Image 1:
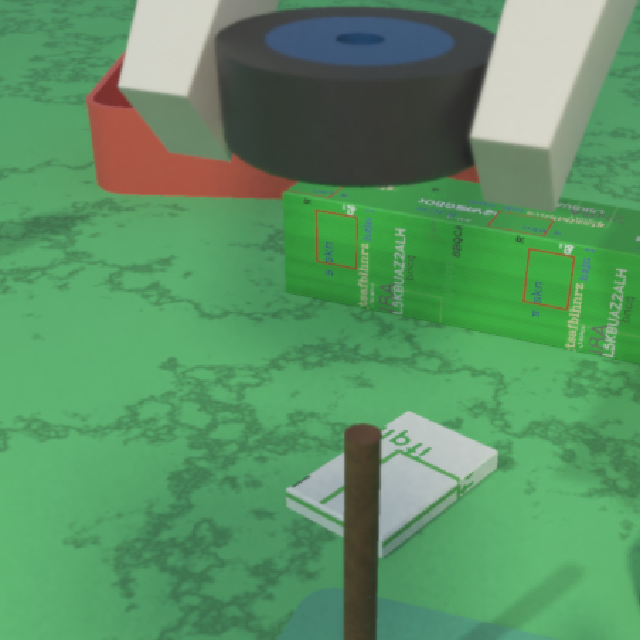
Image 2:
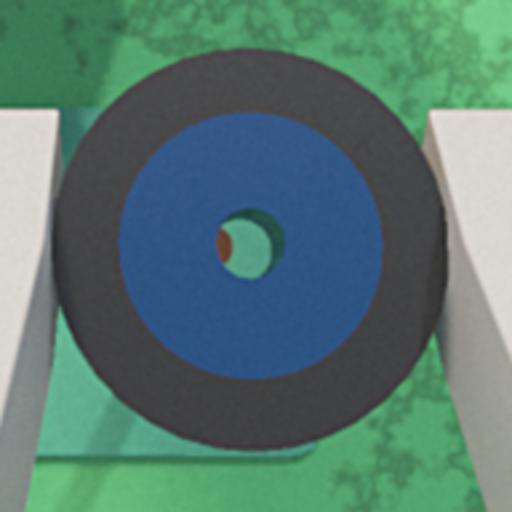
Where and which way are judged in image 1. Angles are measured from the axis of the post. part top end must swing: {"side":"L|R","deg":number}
{"side":"R","deg":2}

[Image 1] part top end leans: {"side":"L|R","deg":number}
{"side":"L","deg":2}

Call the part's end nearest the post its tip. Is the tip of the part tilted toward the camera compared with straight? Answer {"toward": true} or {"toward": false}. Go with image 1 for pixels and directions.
{"toward": false}

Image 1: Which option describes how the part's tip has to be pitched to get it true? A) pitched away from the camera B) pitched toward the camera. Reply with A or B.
B

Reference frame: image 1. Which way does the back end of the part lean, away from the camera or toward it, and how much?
Toward the camera, 2 degrees.

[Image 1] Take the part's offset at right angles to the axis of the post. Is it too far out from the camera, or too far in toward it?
Too far out from the camera, 1.3 mm.

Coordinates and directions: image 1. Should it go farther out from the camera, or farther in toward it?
Farther in toward the camera, 1.3 mm.

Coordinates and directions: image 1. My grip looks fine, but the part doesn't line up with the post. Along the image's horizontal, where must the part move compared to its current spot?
To the right of it.

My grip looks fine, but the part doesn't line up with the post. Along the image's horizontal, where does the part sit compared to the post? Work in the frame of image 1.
To the left of it.
